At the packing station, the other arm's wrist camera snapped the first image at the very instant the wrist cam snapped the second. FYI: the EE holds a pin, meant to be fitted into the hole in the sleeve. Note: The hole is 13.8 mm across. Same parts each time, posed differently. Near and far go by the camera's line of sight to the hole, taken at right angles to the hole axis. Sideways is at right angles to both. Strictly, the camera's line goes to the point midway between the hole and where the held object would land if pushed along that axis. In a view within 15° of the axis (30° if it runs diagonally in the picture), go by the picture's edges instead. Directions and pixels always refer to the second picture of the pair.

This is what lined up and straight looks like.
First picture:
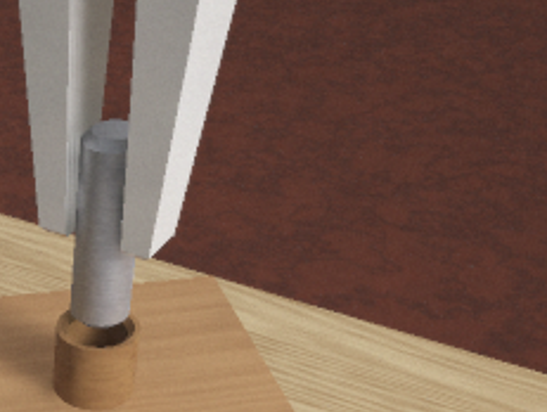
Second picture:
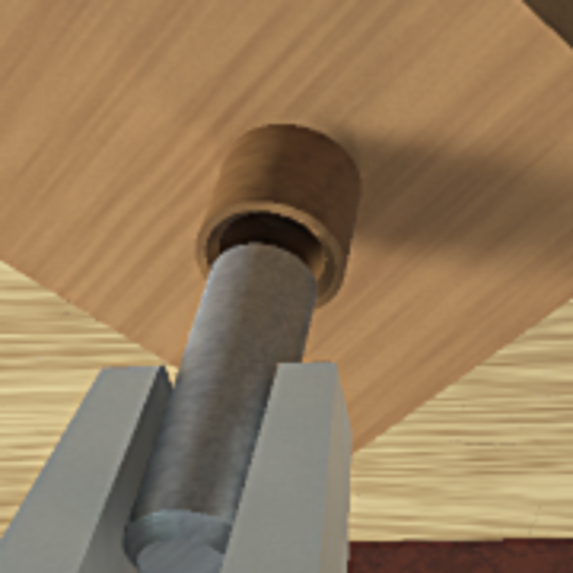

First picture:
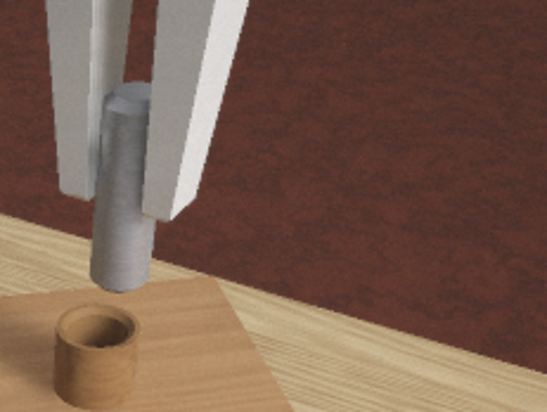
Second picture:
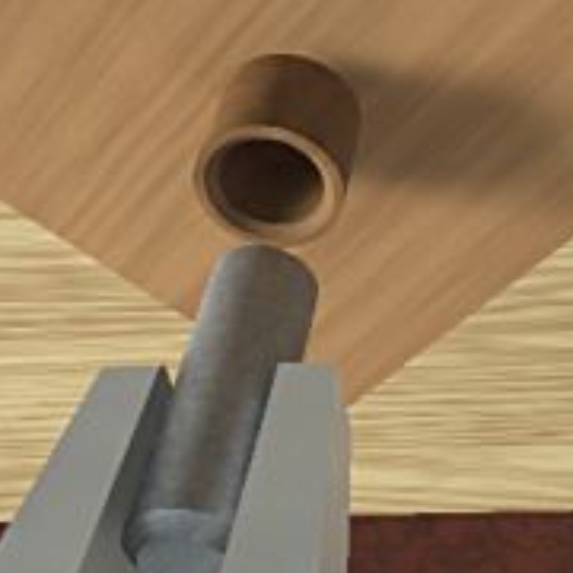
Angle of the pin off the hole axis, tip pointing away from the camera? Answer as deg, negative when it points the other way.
0
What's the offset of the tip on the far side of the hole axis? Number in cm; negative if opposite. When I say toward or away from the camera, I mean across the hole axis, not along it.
+0.7
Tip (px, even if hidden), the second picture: [268, 276]

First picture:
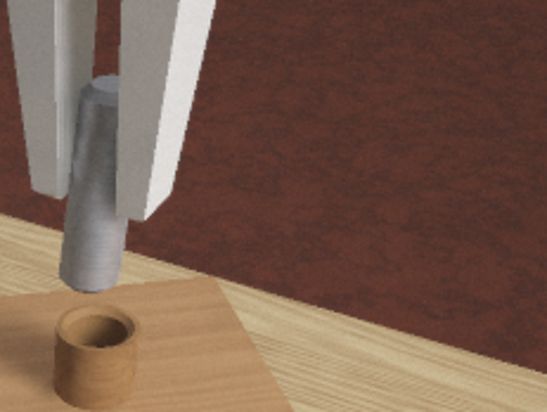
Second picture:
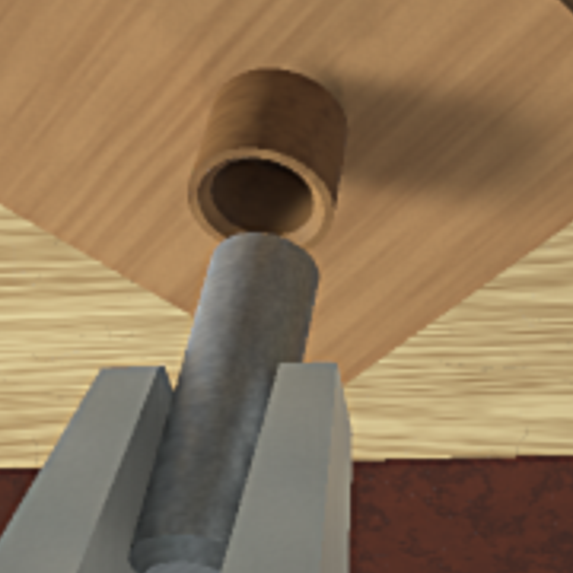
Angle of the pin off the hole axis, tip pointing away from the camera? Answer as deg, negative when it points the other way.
-4
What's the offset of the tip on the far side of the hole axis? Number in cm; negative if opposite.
-0.2
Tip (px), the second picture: [268, 258]

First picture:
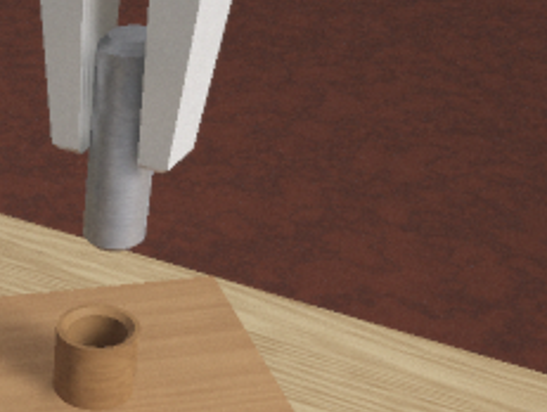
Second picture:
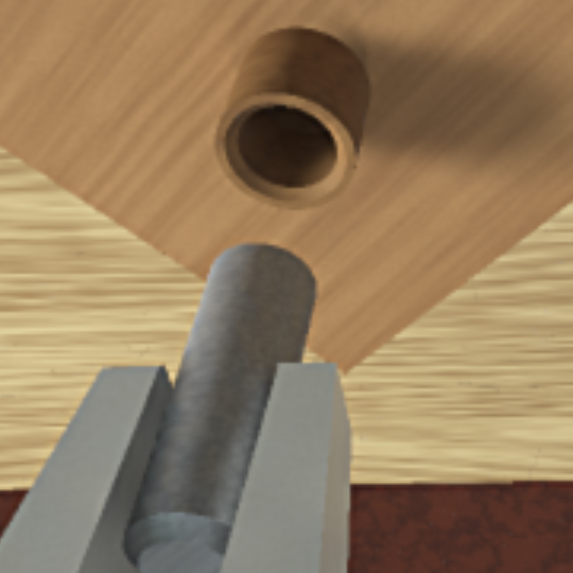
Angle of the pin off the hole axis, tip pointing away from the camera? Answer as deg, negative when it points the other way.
0
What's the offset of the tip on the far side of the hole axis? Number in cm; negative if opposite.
+0.4
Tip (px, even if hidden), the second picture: [266, 273]

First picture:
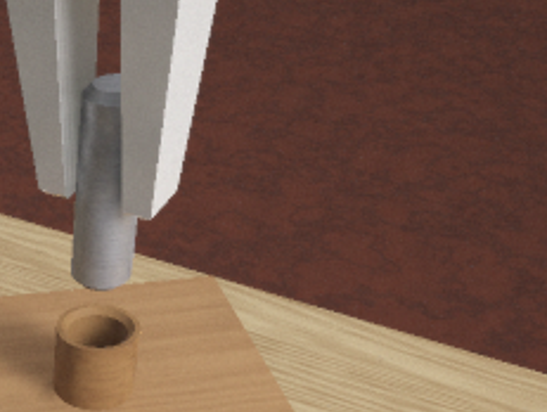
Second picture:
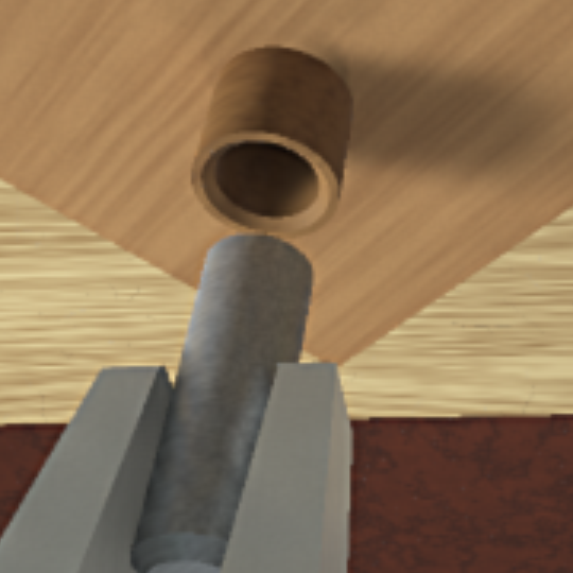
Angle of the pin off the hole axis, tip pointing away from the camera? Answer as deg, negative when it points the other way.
0
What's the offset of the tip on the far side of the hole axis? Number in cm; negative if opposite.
+0.1
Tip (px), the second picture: [262, 259]

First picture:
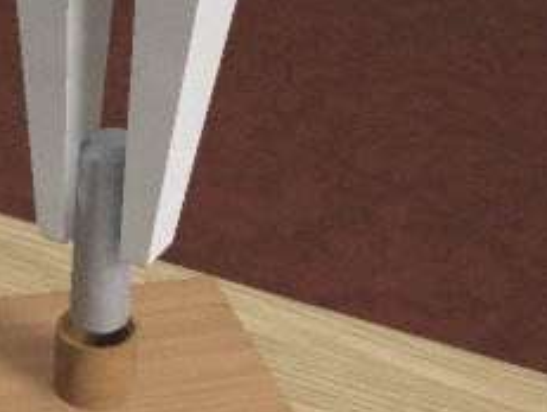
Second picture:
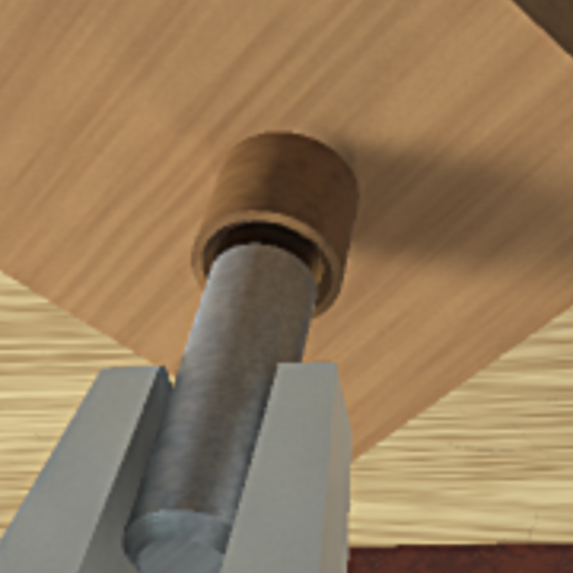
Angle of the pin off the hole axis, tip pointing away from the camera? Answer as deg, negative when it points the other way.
0
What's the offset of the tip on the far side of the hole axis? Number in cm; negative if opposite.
0.0
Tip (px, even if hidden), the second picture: [266, 275]
